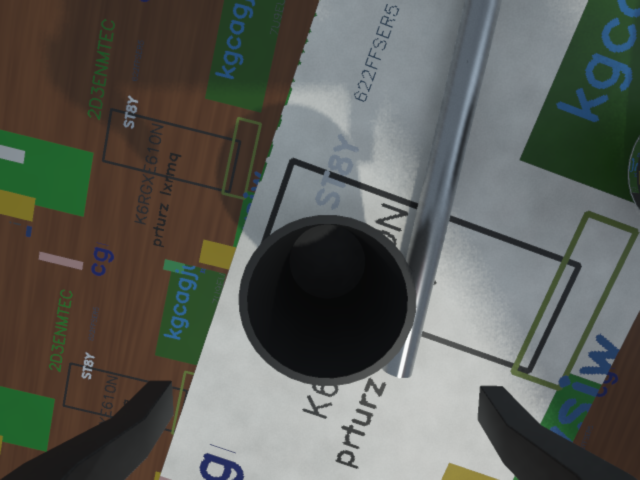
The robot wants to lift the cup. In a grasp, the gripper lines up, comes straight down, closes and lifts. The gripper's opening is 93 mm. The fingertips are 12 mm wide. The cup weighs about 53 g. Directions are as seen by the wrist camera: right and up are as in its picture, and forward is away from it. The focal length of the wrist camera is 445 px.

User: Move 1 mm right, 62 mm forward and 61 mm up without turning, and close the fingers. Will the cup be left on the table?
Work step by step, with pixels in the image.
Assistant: Open fingertips: (220, 211) and (430, 213)
Their height above the table: 57 mm
Way in: clear.
The fingers overlap it by 24 mm from their tips.
They meet a corner or a slope.
That's too steep for friction to hold.
Answer: Yes

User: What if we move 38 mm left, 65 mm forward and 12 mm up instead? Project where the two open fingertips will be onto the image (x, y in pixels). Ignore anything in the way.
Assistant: (137, 321) and (343, 324)

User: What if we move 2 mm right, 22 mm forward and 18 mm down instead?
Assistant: (198, 426) and (462, 430)

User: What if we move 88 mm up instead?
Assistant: (172, 109) and (478, 111)

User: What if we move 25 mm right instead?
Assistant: (255, 398) and (562, 403)

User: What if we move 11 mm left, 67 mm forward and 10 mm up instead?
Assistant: (197, 324) and (402, 327)

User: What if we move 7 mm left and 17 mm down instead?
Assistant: (150, 453) and (455, 458)

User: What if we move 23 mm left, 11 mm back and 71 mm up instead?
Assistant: (77, 158) and (409, 161)
